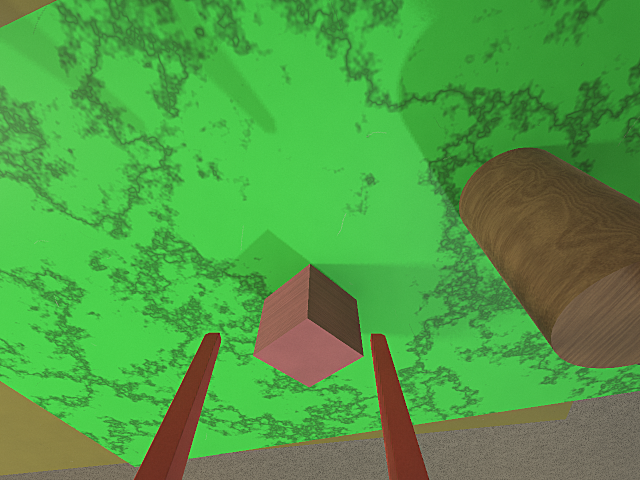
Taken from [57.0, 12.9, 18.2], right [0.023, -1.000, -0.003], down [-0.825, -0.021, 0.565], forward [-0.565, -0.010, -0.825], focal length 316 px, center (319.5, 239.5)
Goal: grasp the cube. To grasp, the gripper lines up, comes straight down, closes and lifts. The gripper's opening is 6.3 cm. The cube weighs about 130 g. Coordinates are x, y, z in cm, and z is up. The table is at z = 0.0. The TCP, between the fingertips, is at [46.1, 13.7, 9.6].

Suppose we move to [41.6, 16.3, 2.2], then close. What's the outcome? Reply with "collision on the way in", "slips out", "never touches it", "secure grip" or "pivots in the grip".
collision on the way in

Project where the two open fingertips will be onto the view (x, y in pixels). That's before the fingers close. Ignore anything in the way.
[221, 291] and [312, 291]

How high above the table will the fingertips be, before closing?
2.2 cm

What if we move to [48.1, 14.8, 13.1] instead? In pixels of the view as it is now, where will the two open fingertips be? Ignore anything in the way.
[142, 389] and [356, 391]

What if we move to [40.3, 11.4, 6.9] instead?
[287, 365] and [393, 366]
